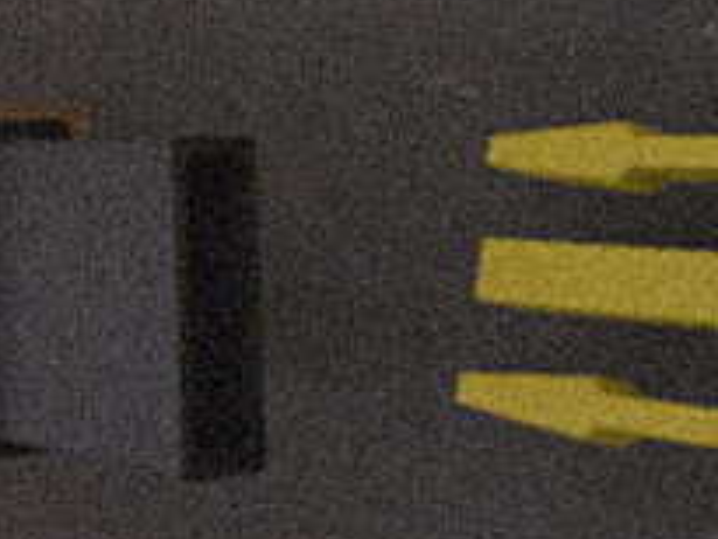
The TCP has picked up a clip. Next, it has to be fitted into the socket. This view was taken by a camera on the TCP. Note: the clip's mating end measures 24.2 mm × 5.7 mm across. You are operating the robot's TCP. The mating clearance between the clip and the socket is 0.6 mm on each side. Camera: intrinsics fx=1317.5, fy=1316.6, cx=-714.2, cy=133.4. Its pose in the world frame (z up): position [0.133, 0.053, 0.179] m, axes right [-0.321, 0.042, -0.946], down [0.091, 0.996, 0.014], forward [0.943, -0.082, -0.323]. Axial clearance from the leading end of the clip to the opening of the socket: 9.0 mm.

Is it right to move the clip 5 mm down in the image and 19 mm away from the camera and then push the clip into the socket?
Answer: No. That move goes the wrong way. Roll the clip 12° counterclockwise, as seen from its tail end. Move the clip 5 mm down in the image and 19 mm towards the camera. Then push it straight in.
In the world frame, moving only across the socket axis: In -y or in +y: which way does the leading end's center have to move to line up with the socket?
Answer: +y
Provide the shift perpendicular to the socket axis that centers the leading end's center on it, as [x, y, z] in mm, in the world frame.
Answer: [0.2, 2.5, 18.9]
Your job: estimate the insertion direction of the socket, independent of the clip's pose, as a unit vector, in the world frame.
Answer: [1.00, -0.07, 0.00]
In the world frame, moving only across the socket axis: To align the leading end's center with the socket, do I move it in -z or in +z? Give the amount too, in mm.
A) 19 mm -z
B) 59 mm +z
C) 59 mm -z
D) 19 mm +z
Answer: D
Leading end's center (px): (497,273)
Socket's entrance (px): (219,306)
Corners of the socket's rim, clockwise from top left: (183,153), (244,152), (254,456), (194,464)
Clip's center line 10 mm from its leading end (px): (658,287)
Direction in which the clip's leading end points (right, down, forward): [-0.32, 0.00, 0.95]
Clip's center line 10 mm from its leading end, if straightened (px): (658,284)
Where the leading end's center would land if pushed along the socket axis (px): (373,265)
